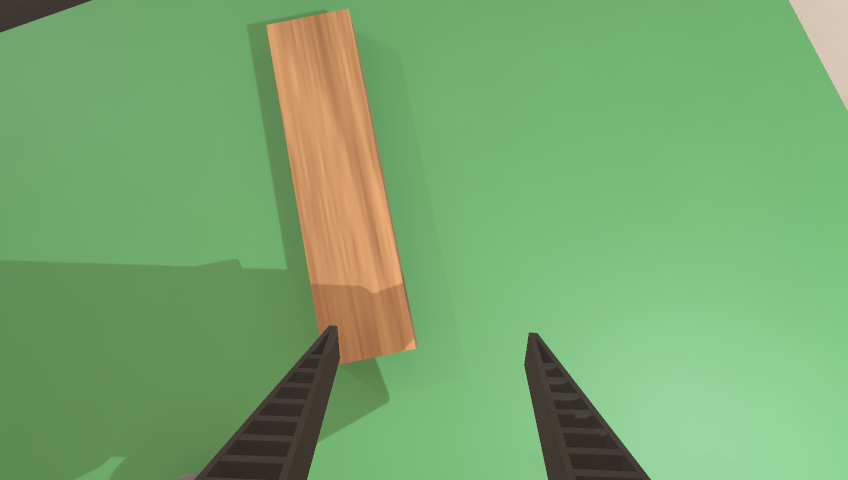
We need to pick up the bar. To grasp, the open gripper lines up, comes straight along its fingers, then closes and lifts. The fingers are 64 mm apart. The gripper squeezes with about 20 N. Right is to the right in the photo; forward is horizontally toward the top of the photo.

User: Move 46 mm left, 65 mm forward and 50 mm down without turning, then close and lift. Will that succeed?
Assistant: Yes

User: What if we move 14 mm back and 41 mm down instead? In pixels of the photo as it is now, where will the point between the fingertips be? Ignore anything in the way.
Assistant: (432, 370)

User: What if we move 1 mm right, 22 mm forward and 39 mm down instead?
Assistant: (434, 284)

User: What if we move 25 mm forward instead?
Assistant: (431, 272)

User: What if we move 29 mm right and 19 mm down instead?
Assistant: (507, 341)
